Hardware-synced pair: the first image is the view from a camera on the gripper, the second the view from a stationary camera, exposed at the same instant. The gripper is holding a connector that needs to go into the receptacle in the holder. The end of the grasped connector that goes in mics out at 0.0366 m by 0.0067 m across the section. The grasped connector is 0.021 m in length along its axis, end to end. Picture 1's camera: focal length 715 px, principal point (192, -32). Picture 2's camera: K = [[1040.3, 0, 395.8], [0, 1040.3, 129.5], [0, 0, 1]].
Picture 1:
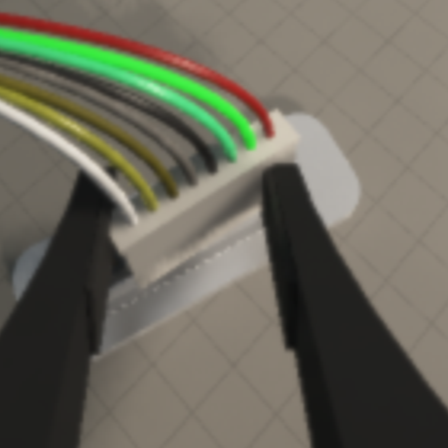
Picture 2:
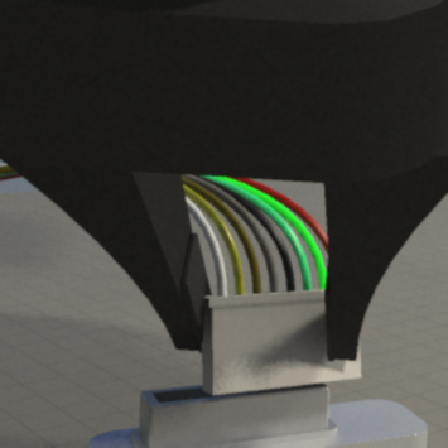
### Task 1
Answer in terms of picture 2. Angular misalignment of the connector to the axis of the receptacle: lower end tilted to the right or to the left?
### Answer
right
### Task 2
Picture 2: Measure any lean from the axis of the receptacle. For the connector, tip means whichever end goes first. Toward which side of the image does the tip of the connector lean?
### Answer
Right
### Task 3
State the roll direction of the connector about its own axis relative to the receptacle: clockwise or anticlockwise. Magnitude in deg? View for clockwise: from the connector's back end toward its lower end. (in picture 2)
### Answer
anticlockwise, 5.4°
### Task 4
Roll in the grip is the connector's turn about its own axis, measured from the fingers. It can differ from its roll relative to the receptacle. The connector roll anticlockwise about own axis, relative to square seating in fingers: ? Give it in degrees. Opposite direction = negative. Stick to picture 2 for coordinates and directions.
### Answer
+30.7
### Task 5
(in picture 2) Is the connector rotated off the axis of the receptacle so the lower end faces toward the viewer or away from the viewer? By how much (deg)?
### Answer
toward, 9.4°
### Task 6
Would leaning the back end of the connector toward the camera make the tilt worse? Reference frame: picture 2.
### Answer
No
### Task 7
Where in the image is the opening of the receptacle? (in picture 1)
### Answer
(158, 230)
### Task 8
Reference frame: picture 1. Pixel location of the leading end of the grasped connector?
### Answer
(211, 224)
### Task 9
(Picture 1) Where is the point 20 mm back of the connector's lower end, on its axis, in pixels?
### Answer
(203, 178)
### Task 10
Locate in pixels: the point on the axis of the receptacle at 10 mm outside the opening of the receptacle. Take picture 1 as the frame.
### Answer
(155, 217)
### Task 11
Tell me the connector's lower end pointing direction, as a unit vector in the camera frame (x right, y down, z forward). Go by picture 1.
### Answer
[0.09, 0.67, 0.73]
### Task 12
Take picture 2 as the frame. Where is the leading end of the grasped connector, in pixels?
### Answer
(284, 384)
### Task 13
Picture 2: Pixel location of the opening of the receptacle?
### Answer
(236, 388)
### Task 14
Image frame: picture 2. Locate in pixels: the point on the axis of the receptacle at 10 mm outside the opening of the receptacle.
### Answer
(237, 345)
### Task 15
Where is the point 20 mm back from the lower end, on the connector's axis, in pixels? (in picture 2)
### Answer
(282, 296)
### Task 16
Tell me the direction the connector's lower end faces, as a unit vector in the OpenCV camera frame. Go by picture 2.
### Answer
[0.02, 1.00, -0.08]
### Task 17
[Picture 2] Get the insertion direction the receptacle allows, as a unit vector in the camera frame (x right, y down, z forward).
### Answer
[-0.04, 1.00, 0.08]
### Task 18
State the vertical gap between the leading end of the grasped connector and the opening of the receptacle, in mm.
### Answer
1.2 mm
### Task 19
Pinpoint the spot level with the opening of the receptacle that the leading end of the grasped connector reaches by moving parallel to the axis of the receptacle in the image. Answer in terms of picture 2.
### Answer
(283, 389)
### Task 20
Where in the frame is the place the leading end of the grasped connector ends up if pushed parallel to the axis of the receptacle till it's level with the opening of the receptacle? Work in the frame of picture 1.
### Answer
(211, 225)
